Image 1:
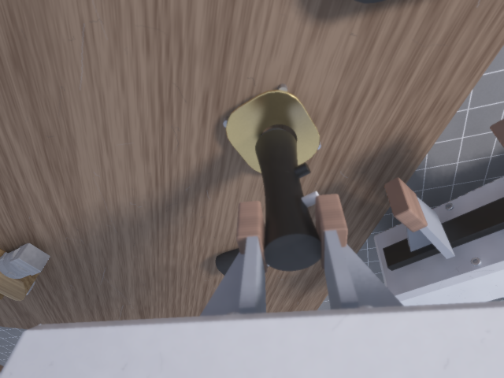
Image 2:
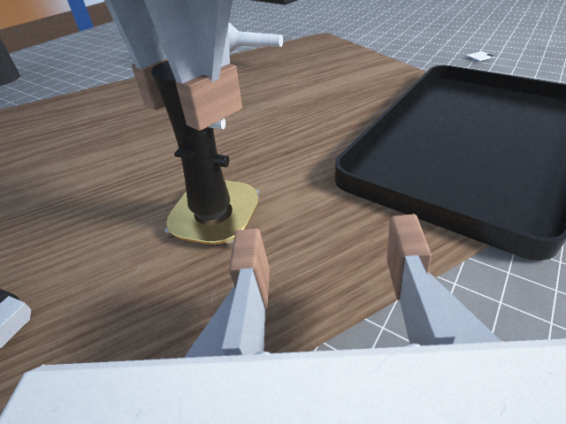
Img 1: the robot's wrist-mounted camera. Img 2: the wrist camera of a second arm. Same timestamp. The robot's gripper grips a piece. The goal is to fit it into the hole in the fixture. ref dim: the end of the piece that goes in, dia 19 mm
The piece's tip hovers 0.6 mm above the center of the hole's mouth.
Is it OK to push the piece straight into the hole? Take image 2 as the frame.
No. Swing the piece's rear end 3° away from the camera, pivoting on its tip. Move the piece 1.0 mm right and 1.8 mm toward the camera. Then slide it straight in.
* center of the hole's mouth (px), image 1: (278, 140)
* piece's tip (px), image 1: (274, 141)
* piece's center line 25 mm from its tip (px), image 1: (279, 167)
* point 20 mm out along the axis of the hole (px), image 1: (280, 161)
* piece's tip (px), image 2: (210, 209)
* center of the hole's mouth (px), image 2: (213, 211)
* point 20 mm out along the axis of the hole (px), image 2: (206, 183)
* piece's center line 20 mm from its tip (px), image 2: (205, 181)
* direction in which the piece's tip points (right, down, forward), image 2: [0.02, 0.72, 0.69]
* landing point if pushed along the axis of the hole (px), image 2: (211, 210)
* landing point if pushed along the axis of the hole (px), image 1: (274, 140)

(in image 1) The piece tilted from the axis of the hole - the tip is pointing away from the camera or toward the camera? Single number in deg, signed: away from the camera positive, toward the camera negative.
0
